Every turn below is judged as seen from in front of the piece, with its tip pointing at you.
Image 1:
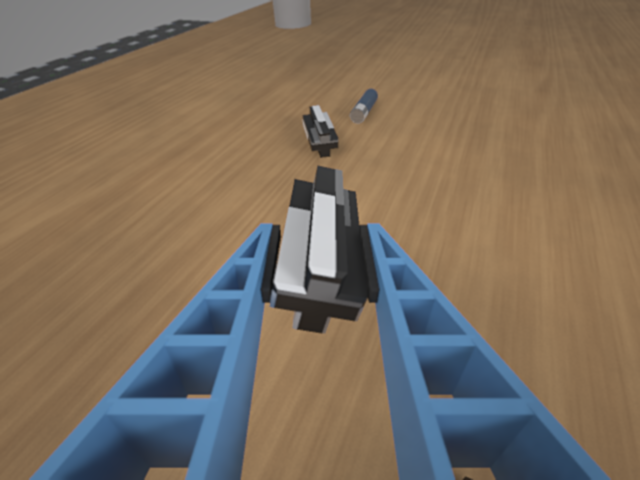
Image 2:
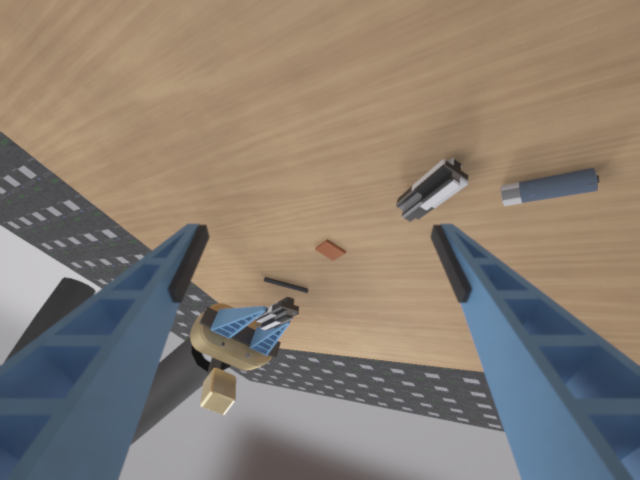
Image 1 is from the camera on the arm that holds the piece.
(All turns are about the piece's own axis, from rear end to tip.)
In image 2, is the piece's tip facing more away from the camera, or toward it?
Toward
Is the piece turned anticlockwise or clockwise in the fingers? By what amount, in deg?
12 degrees anticlockwise
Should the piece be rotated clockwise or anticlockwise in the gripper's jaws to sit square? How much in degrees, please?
12 degrees clockwise
